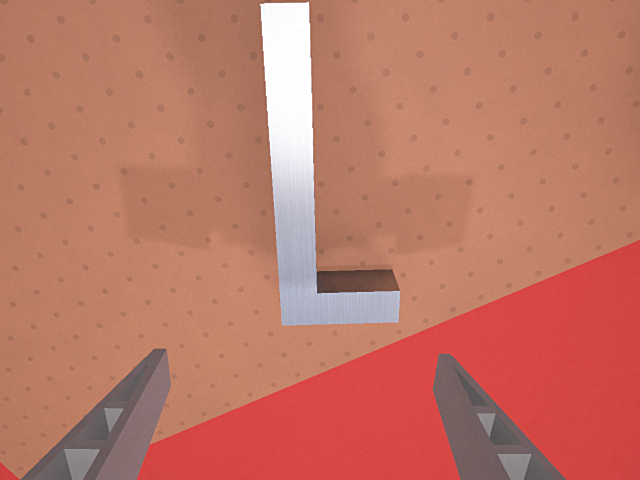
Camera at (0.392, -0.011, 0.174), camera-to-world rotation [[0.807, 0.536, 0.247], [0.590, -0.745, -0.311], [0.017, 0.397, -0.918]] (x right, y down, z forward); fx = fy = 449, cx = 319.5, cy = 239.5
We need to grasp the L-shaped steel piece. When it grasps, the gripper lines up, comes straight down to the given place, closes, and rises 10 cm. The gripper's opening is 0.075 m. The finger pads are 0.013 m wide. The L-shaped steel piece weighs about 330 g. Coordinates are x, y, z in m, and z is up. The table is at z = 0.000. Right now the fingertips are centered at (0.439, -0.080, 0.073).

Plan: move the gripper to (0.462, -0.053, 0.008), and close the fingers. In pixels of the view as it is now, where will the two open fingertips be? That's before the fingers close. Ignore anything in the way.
(297, 245) and (480, 249)

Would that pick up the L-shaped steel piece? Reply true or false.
false
